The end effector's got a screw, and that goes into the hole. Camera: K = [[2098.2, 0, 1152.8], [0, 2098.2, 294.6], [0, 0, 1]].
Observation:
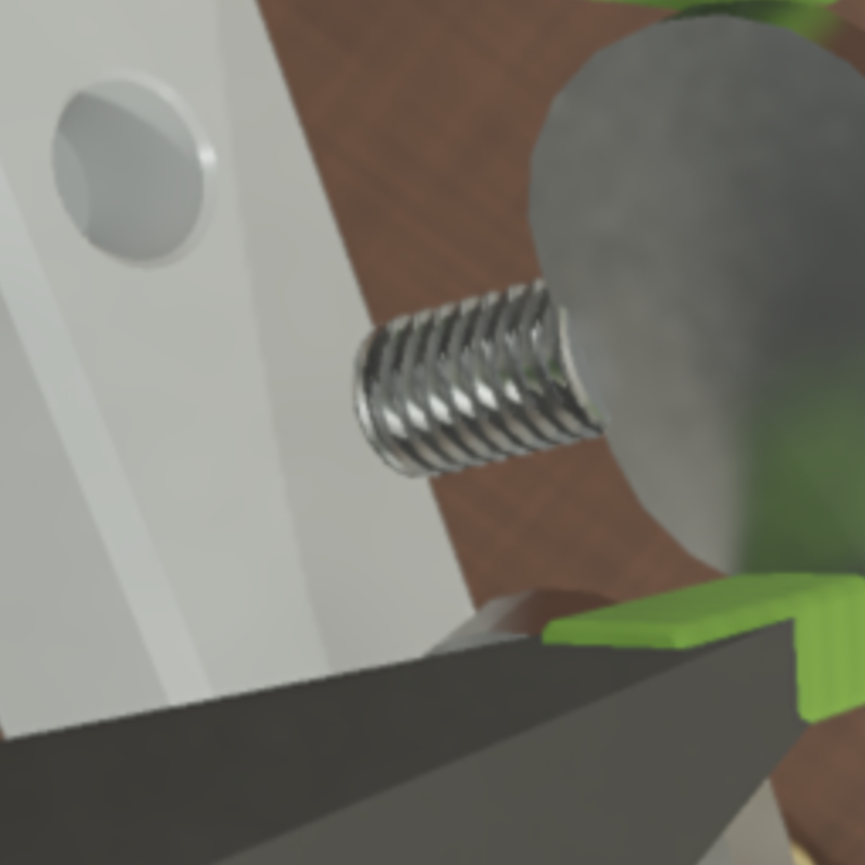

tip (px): [402, 400]
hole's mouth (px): [138, 168]
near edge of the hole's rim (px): [61, 175]
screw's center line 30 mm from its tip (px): [848, 287]
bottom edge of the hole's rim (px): [156, 259]
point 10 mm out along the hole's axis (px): [266, 143]
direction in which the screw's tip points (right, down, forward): [-0.93, 0.23, 0.28]
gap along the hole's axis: 13 mm
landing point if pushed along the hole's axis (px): [240, 422]
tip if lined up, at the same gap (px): [303, 136]
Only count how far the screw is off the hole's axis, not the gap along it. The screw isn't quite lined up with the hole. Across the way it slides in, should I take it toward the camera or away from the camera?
toward
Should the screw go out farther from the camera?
No
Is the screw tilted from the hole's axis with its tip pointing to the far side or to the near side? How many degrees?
near side, 5.6°
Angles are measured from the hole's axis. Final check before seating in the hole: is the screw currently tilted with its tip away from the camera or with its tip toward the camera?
It is tilted with its tip 5.6° toward the camera.
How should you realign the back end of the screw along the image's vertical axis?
Tilt it down
